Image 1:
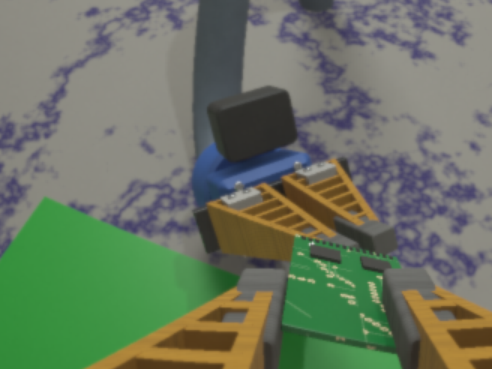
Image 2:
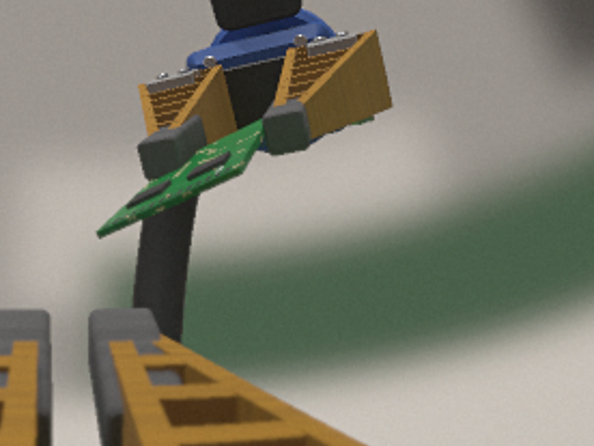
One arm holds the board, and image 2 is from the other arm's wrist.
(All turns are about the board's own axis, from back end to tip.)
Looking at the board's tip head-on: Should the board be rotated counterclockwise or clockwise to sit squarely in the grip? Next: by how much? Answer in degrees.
13.8° clockwise
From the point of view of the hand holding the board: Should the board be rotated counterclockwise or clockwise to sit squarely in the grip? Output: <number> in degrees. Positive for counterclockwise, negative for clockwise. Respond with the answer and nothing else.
13.8
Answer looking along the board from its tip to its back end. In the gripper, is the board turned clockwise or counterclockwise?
Counterclockwise
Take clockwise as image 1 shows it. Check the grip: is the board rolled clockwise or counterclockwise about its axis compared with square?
Clockwise
